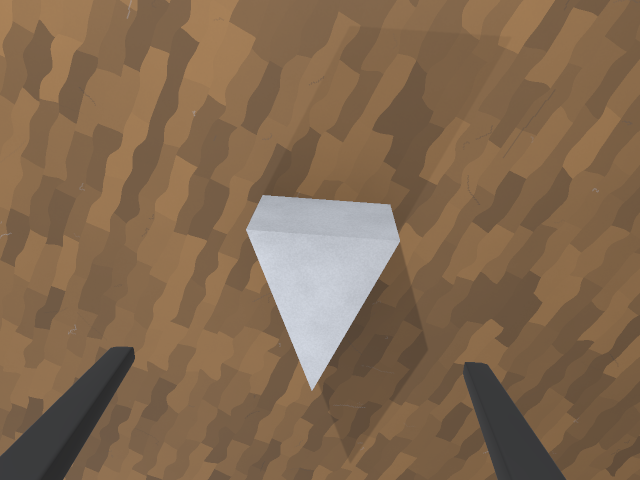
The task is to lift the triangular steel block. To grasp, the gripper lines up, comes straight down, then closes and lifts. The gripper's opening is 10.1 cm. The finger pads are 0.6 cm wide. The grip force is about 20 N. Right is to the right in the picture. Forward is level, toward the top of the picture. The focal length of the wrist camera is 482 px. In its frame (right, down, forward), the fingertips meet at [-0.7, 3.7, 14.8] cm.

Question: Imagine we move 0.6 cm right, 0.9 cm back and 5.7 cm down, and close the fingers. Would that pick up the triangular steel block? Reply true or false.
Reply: false
